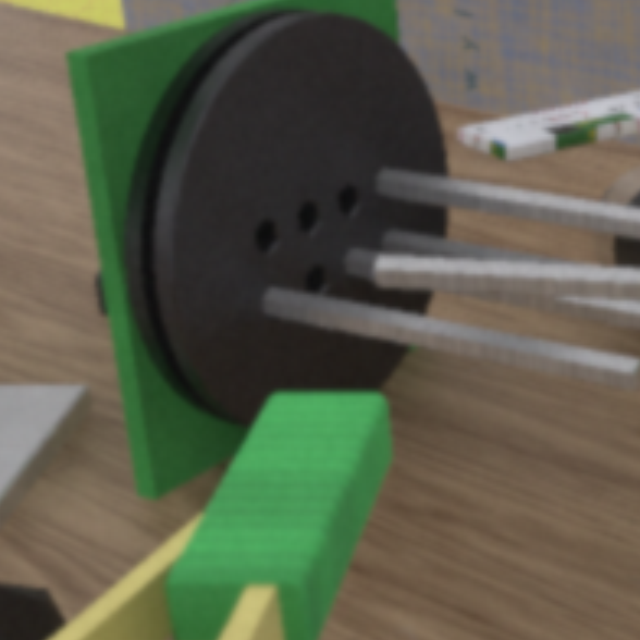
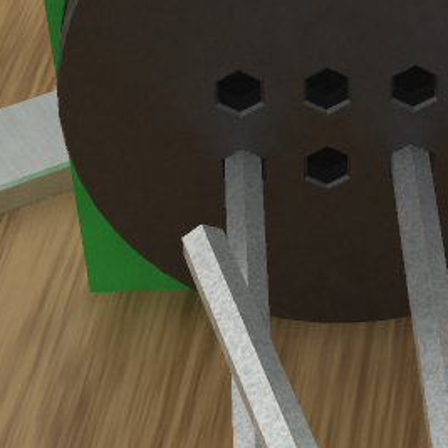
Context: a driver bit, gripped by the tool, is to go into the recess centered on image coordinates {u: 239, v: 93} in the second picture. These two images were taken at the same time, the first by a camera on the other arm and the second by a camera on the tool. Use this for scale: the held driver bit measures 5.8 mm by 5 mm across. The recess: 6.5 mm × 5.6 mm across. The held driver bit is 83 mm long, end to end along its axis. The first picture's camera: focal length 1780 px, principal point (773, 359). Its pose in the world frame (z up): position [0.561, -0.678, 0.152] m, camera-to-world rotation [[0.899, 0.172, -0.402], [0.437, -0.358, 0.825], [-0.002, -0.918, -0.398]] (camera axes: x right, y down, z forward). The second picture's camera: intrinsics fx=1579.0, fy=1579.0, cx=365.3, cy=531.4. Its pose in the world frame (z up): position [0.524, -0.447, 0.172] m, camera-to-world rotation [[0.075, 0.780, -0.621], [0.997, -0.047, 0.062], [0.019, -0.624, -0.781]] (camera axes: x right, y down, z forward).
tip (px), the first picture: (379, 271)
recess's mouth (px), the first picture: (267, 236)
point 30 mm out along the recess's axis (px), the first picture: (404, 261)
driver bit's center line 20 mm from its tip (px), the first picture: (491, 277)
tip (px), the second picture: (202, 241)
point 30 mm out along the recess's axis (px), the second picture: (245, 246)
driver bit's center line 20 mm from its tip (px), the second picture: (249, 351)
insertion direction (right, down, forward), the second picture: [-0.07, -0.78, 0.62]
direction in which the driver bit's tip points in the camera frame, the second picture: [-0.32, -0.73, 0.60]
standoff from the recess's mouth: 29 mm
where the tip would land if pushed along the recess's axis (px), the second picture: (200, 96)
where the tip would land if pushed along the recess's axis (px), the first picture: (248, 246)

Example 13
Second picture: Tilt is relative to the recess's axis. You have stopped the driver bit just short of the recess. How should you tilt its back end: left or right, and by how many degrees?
Left, 14.5°

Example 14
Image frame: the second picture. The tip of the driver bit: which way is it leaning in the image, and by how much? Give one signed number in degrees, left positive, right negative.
14.5°

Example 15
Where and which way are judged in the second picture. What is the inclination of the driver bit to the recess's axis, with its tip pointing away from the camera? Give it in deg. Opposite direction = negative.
1.5

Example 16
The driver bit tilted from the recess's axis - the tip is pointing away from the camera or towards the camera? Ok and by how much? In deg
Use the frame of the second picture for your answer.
1.5 degrees away

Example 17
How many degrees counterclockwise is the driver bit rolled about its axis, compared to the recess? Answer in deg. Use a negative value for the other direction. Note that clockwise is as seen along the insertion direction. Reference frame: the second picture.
1.0

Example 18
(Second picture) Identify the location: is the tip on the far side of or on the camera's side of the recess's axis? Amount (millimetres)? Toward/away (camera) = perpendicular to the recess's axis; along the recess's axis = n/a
0 mm

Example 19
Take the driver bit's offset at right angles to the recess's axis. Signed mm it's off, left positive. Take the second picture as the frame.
5 mm

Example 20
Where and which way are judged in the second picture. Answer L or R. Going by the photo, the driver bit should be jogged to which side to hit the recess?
R

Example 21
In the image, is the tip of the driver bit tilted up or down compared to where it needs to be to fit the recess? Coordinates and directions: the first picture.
down

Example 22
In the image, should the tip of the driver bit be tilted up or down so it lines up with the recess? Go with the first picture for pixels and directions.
up
